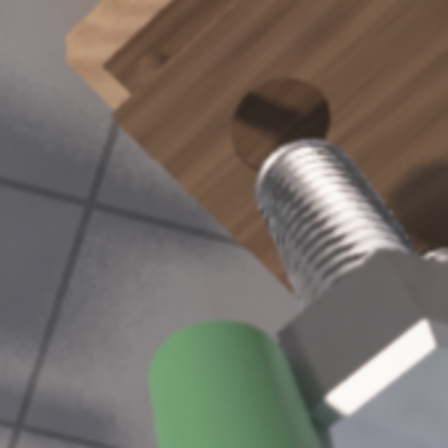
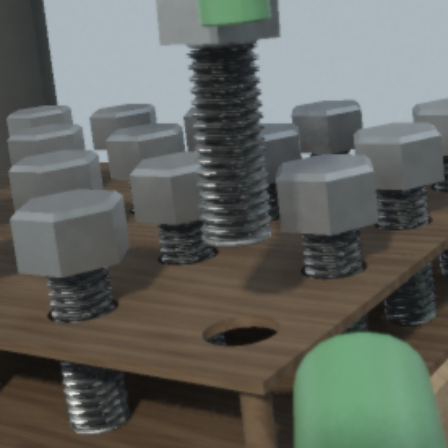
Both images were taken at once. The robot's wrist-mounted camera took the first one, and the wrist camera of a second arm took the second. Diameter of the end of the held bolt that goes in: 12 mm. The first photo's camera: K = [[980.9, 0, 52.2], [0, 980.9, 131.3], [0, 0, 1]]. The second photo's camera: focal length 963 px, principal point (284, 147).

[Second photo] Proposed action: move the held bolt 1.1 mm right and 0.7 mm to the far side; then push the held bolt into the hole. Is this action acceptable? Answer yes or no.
No. That move goes the wrong way. Tilt the held bolt's back end 2° left, pivoting on its tip. Move the held bolt 1.1 mm left and 0.7 mm to the far side. Then slide it straight in.

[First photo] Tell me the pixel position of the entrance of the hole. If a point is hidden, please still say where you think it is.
(282, 127)

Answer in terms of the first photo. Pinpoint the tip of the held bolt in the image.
(306, 184)

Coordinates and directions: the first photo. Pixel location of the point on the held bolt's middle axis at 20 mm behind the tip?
(356, 275)

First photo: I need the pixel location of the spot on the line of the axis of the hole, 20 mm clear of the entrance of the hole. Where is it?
(322, 189)

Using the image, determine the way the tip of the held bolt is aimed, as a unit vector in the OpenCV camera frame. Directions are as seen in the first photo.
[0.00, -0.38, 0.93]

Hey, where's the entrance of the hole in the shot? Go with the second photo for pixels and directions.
(241, 330)

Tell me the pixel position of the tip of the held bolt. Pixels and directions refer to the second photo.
(237, 238)

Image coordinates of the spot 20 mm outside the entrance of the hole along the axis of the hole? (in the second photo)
(228, 217)

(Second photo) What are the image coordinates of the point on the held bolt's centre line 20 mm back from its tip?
(227, 119)

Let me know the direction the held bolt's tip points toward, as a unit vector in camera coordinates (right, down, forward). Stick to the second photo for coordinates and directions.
[0.07, 0.98, 0.18]

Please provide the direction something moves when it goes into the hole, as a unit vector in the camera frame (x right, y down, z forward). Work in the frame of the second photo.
[0.10, 0.98, 0.19]

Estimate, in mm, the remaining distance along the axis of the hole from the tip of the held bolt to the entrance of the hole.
16.4 mm

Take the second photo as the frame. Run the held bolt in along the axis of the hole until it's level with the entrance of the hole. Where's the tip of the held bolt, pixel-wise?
(247, 331)

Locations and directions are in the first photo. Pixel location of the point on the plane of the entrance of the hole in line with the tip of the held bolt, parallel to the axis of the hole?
(275, 134)
